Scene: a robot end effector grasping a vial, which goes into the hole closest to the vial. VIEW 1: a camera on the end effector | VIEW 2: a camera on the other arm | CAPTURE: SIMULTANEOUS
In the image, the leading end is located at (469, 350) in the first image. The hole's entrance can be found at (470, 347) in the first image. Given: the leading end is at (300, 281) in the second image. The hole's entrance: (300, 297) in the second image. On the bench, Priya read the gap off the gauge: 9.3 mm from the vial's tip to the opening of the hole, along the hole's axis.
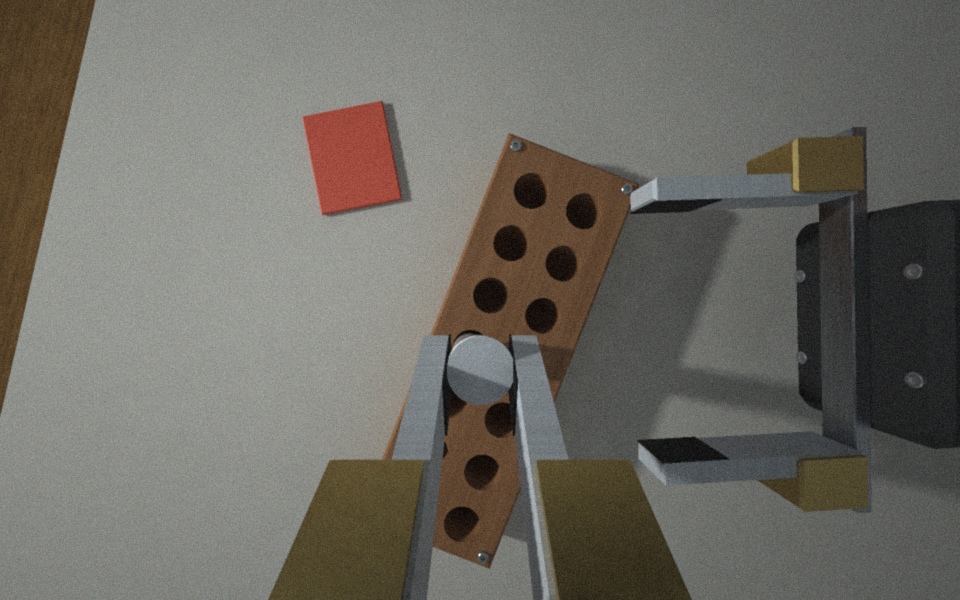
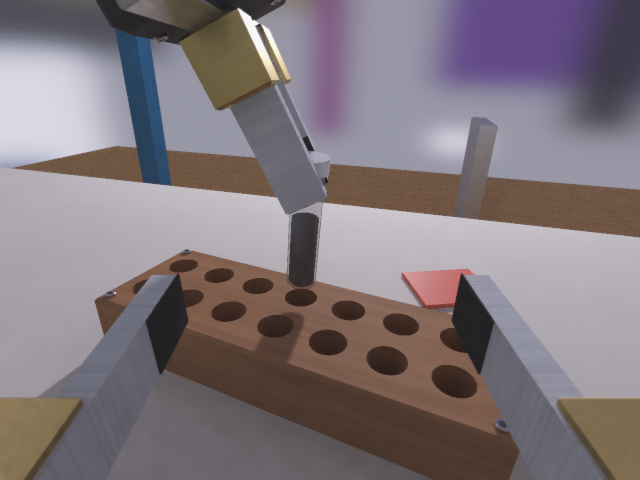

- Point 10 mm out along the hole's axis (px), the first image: (469, 350)
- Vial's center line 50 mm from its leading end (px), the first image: (477, 363)
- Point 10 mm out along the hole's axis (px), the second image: (301, 280)
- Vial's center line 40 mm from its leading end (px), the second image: (305, 211)
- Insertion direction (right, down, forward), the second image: [-0.02, 0.91, 0.41]
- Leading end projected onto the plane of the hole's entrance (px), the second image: (300, 297)
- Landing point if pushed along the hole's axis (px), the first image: (470, 347)
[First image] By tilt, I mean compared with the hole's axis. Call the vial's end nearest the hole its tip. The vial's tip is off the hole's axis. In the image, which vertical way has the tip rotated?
Down
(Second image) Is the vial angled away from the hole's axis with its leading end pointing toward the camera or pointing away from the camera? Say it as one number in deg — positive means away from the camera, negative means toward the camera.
5
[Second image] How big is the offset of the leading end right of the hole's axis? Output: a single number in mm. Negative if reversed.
0
